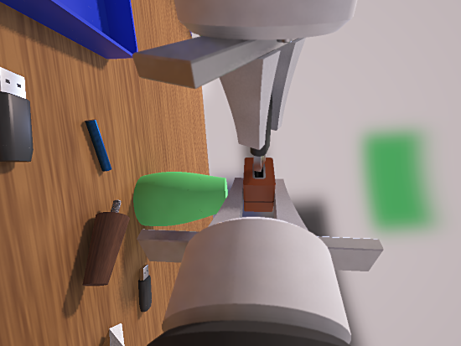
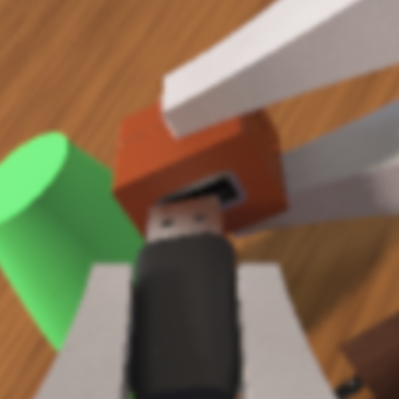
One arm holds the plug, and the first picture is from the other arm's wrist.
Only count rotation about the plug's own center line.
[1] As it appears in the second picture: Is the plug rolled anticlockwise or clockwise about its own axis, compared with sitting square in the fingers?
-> Anticlockwise
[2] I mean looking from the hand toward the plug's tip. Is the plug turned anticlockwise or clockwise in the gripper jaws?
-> Anticlockwise
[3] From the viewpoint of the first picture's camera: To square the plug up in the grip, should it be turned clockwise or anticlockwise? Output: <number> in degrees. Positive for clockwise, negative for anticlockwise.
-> 12
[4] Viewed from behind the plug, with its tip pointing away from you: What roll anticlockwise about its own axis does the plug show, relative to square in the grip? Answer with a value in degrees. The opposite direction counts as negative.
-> 12
